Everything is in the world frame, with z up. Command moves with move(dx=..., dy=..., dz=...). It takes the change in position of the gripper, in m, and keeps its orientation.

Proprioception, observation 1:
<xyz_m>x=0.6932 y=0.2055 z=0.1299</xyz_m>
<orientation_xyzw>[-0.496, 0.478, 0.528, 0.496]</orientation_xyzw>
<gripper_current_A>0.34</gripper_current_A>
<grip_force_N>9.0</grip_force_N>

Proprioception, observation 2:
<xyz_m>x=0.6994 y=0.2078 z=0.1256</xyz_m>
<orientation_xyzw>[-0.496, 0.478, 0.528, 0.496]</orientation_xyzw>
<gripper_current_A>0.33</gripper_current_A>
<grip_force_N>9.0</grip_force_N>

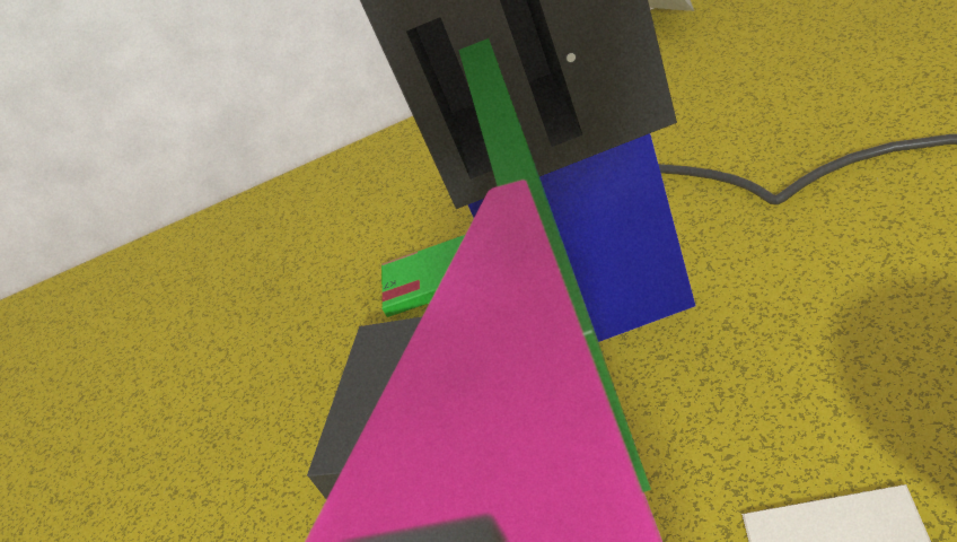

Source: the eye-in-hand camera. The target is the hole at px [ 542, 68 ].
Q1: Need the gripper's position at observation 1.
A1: x=0.6932 y=0.2055 z=0.1299

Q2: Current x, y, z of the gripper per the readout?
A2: x=0.6994 y=0.2078 z=0.1256
